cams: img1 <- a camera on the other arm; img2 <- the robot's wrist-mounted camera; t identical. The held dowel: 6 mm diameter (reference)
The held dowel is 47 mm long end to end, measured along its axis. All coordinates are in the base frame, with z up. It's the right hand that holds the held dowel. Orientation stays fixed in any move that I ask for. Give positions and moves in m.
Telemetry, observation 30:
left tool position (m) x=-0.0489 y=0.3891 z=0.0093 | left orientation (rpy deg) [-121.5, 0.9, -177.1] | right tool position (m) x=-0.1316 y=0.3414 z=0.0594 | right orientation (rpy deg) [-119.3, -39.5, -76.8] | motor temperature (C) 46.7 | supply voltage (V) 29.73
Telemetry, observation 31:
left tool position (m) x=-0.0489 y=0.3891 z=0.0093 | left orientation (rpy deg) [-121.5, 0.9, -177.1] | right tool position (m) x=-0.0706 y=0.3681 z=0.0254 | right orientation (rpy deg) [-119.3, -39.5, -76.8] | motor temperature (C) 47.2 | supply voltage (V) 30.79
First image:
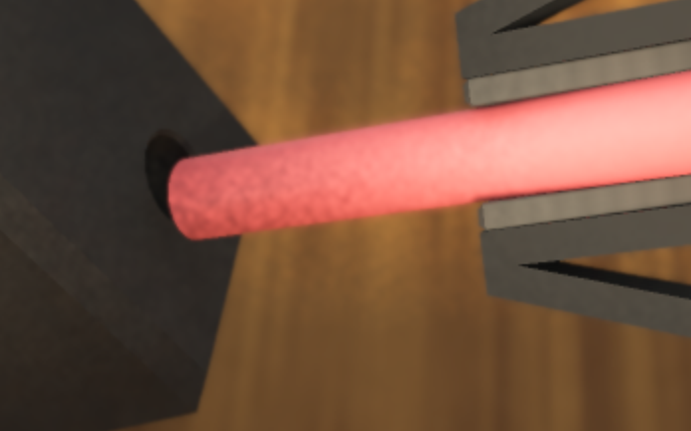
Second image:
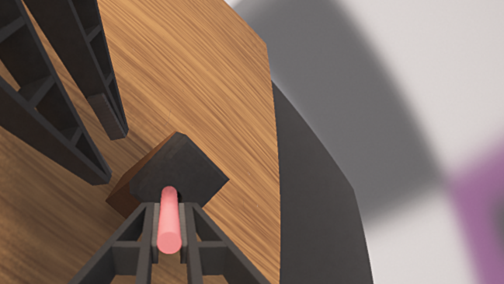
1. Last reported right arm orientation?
[-119.3, -39.5, -76.8]

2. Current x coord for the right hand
-0.0706 m
